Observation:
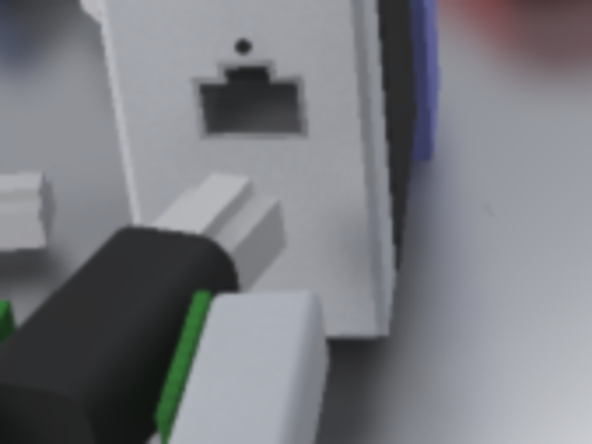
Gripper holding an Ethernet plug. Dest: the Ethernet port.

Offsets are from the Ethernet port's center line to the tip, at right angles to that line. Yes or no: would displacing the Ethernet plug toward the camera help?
Yes

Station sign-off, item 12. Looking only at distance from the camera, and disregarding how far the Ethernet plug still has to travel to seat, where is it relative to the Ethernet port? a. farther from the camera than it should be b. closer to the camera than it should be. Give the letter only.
a

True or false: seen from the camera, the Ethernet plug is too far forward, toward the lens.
False

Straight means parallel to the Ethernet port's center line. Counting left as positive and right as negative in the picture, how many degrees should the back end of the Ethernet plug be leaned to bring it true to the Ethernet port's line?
-17.4°

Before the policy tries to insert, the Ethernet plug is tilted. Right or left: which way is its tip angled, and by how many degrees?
Right, 17.4 degrees

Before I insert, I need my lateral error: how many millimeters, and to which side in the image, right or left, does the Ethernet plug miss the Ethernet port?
2 mm, right
